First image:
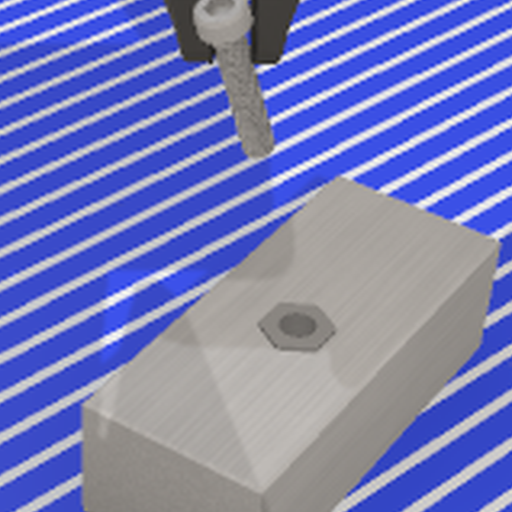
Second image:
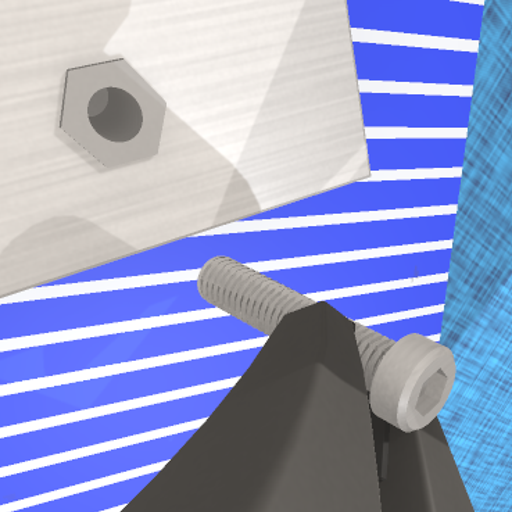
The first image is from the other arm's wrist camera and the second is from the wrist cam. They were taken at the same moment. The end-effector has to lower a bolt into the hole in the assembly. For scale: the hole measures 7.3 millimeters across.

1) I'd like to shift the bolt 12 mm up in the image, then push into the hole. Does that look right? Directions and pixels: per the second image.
No. Tilt the bolt's tail end 18° left and 6° up in the image, pivoting on its leading end. Then make that move, and slide it straight in.
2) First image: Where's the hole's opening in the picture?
x=297, y=325
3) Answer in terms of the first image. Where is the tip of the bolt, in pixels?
x=259, y=147
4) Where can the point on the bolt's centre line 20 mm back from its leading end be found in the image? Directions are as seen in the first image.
x=235, y=62
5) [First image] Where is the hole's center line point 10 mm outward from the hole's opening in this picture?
x=302, y=283
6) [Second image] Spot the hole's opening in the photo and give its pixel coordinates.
x=115, y=115
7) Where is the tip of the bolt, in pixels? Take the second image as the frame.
x=216, y=278
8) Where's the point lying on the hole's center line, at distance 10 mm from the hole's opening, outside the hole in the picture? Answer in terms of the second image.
x=135, y=129
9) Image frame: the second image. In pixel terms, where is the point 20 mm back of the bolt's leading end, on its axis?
x=340, y=344
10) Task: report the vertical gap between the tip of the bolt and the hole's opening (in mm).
34
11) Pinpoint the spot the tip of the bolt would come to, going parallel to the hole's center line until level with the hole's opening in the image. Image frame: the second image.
x=136, y=201
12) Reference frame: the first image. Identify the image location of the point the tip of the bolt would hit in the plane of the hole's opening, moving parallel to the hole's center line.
x=248, y=296
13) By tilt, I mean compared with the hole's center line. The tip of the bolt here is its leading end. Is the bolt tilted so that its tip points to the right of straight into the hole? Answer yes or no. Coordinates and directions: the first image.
yes
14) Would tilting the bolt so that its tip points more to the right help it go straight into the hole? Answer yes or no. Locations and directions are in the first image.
no
